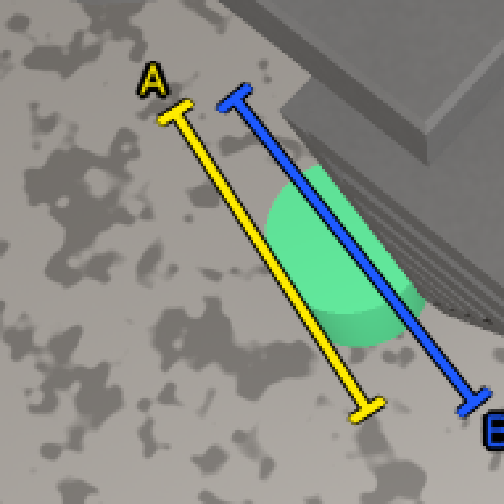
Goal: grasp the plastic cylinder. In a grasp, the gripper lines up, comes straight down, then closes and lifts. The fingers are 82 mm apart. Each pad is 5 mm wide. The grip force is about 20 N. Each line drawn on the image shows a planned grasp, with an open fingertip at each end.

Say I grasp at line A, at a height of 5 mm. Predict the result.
A finger catches its edge, and pushes it aside.
